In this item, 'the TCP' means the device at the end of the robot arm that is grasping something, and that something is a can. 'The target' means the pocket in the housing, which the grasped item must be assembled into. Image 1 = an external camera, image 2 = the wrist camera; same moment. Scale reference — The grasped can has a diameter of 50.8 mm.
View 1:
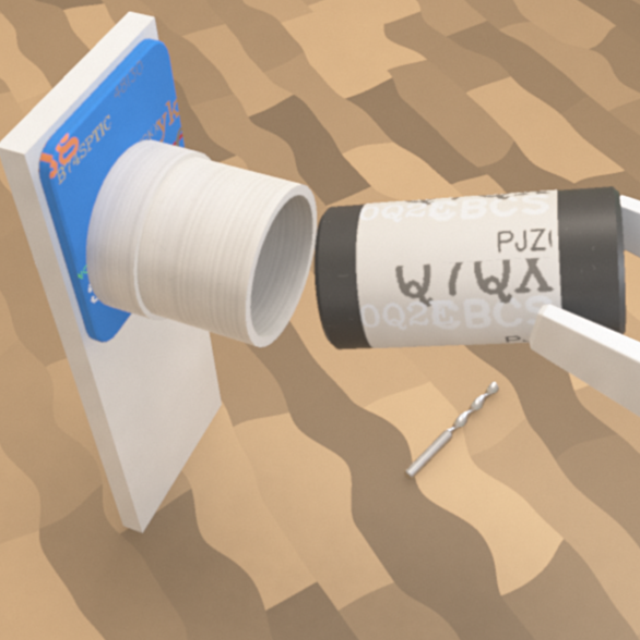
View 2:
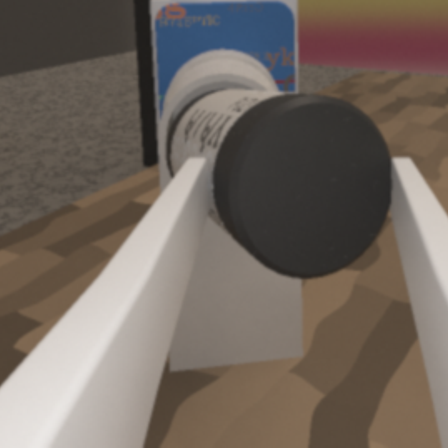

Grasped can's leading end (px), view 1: [330, 278]
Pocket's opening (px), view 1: [283, 266]
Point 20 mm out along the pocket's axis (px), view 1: [334, 281]
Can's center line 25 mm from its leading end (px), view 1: [400, 274]
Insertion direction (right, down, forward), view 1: [-0.92, -0.27, 0.28]
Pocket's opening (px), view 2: [223, 136]
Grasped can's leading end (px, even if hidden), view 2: [223, 147]
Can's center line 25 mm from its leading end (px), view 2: [240, 154]
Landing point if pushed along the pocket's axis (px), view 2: [223, 134]
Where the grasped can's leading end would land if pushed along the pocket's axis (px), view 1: [282, 264]
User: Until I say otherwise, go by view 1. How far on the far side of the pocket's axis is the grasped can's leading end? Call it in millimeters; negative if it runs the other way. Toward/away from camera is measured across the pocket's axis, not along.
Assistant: -1
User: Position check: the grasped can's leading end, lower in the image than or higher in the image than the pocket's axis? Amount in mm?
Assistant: Higher, 1 mm
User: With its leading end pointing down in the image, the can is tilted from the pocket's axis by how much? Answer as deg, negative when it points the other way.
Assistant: 18
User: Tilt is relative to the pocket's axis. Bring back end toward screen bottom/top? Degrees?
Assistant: Toward screen bottom, 18°
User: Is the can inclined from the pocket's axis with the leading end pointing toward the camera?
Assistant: Yes
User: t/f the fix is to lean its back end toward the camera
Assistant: true
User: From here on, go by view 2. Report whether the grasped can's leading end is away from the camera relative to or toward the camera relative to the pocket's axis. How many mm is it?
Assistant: Toward, 1 mm
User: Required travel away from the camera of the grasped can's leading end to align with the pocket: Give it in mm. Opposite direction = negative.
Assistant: 1
